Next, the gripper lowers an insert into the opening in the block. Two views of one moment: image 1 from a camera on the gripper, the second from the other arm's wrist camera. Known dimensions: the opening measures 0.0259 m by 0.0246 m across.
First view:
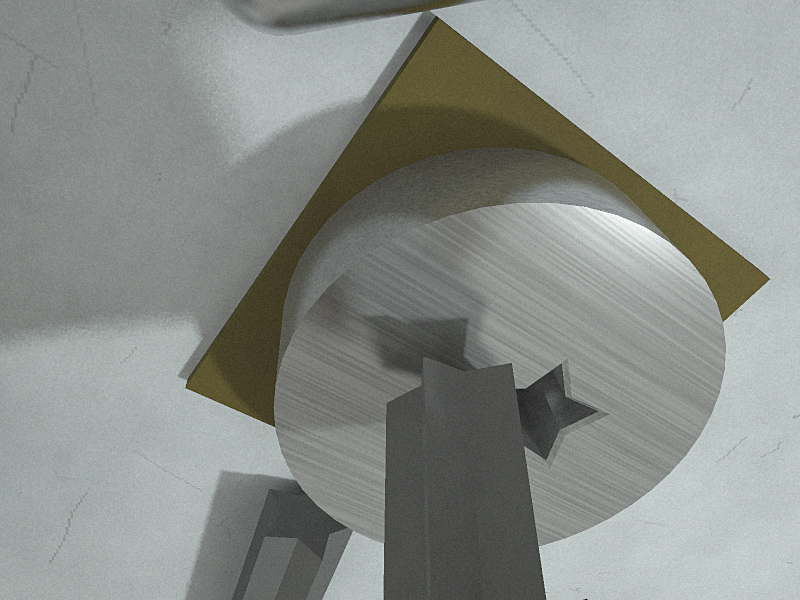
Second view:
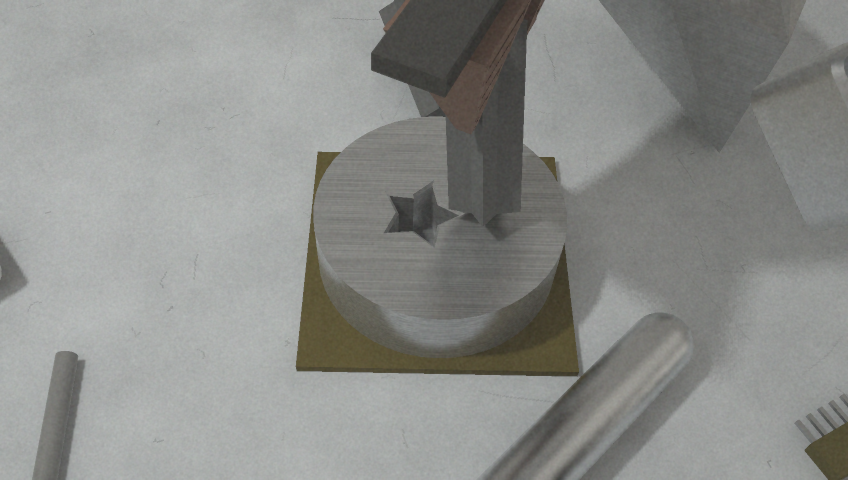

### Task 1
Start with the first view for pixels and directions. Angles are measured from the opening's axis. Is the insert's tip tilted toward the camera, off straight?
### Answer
Yes.

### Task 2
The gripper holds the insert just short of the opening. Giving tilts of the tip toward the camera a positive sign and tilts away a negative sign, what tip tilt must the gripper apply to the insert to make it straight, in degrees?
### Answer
-13°

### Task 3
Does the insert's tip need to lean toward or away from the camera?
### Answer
It needs to lean away from the camera.

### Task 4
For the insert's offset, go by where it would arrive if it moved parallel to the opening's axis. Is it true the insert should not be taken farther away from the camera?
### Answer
No

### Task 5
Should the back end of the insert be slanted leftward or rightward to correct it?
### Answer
It should be slanted rightward.

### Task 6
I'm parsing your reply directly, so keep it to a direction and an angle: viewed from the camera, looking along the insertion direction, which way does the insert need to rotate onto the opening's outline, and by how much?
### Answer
counterclockwise 24°

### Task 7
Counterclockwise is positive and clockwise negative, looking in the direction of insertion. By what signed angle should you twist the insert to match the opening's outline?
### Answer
+24°

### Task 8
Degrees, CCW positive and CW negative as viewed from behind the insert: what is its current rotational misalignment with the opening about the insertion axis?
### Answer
-24°

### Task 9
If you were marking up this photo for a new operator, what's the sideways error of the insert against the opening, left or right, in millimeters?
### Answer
Left, 12.5 mm

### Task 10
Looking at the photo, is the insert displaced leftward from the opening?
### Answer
Yes
